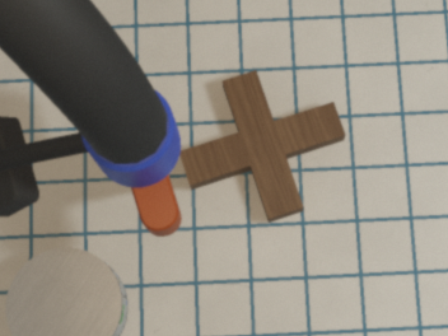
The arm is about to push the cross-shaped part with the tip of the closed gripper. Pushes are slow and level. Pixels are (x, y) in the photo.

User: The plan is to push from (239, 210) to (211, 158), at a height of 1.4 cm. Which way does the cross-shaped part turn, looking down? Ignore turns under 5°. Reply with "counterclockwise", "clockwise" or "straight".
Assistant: clockwise

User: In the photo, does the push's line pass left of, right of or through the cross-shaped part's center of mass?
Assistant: Left of it

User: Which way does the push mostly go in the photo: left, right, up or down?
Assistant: up
